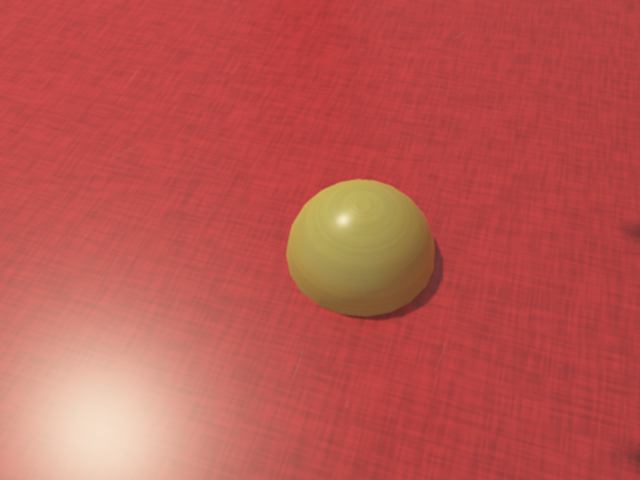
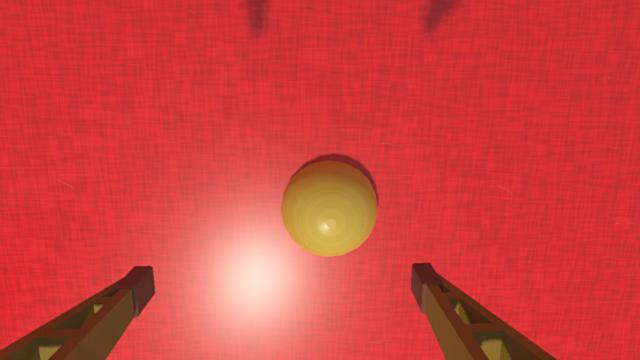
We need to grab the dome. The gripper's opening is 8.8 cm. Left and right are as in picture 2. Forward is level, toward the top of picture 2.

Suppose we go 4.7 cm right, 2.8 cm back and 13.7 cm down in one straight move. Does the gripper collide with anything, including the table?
Yes.
